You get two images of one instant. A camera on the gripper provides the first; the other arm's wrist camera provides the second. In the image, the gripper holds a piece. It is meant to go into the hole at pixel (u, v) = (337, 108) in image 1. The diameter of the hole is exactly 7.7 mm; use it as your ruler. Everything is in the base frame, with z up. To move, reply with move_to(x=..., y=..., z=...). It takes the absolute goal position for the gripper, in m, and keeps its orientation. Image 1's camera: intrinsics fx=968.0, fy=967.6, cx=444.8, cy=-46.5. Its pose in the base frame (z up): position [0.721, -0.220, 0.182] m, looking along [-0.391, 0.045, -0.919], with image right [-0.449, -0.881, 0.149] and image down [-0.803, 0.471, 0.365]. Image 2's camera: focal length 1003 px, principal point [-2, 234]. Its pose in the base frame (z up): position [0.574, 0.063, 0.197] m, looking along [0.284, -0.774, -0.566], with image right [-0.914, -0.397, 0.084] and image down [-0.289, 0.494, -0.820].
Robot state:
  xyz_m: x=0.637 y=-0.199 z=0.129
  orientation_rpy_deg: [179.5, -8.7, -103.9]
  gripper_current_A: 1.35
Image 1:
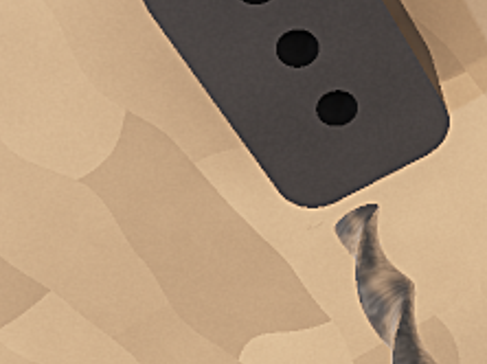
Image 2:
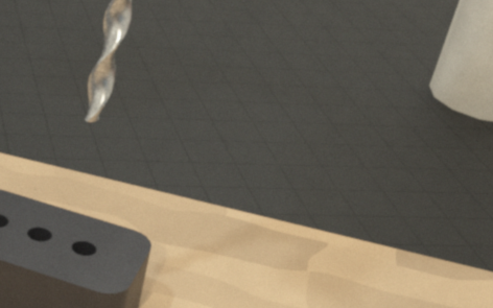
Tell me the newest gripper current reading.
1.35 A
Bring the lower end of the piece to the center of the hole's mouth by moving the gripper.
move_to(x=0.632, y=-0.195, z=0.088)
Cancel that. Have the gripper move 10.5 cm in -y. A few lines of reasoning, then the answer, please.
Now at x=0.637 y=-0.199 z=0.129
Move by x=0.000 y=-0.105 z=0.000
x: 0.637 + 0.000 = 0.637
y: -0.199 - 0.105 = -0.304
z: 0.129 + 0.000 = 0.129
=> move_to(x=0.637, y=-0.304, z=0.129)
